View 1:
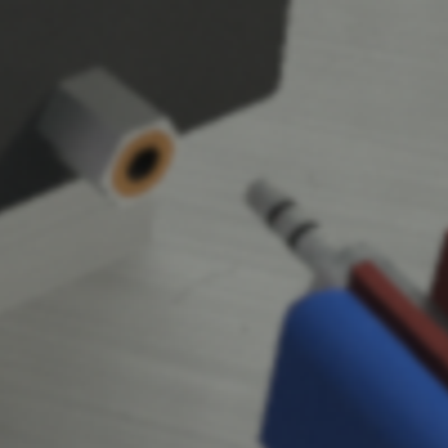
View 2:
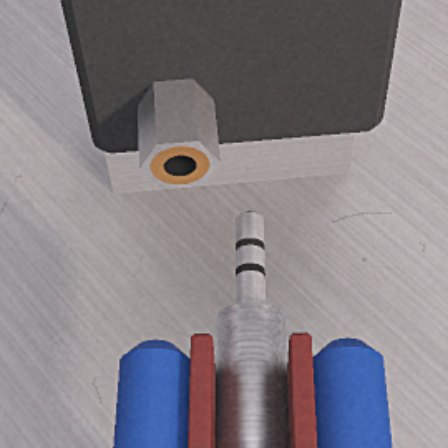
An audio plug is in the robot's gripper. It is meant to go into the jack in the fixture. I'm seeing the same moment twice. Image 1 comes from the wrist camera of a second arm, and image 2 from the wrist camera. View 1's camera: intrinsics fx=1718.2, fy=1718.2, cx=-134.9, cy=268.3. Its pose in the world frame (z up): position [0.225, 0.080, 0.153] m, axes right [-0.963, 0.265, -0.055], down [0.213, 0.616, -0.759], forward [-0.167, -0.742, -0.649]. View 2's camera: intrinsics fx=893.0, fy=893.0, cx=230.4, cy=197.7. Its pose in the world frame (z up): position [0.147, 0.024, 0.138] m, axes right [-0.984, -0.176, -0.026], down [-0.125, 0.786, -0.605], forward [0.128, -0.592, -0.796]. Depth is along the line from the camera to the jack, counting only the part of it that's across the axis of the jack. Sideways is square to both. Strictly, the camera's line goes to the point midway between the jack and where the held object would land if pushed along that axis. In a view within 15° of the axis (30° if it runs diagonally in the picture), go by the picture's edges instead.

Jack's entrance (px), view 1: x=142, y=164
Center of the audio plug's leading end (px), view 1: x=255, y=188
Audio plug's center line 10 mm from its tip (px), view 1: x=317, y=250
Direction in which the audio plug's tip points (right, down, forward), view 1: [-0.43, -0.61, 0.66]
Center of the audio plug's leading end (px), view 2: x=249, y=216
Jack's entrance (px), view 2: x=180, y=165
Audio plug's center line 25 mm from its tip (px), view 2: x=251, y=409
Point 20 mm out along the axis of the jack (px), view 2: x=189, y=300
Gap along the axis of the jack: 8 mm
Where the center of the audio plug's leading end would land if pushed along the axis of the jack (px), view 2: x=243, y=169
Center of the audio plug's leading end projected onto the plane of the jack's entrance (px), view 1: x=206, y=151
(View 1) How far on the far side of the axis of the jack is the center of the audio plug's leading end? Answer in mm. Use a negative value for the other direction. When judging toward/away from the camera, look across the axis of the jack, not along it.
7
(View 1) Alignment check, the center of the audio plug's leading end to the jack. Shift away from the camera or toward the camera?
Toward
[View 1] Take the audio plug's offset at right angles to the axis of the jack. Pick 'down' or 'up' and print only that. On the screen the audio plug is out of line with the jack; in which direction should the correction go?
down
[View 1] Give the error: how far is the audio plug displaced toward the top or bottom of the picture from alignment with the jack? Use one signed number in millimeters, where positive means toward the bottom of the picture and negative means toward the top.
-5 mm
